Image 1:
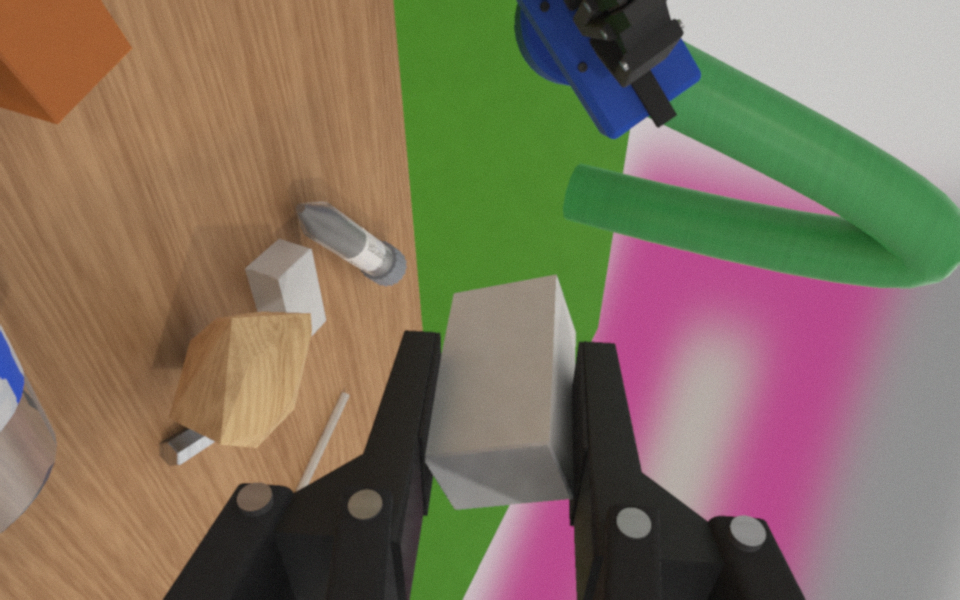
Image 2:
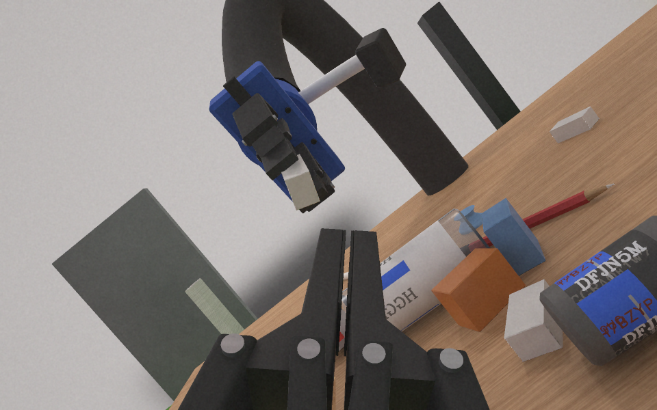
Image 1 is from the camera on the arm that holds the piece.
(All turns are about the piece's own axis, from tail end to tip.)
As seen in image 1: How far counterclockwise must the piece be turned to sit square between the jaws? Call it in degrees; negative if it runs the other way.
-19

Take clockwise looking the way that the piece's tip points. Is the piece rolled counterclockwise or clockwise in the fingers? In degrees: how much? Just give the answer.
Counterclockwise, 19 degrees

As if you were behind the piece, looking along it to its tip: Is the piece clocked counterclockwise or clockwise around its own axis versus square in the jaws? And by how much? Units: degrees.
Counterclockwise, 19 degrees

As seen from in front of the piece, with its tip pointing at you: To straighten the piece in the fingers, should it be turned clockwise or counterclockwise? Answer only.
Counterclockwise
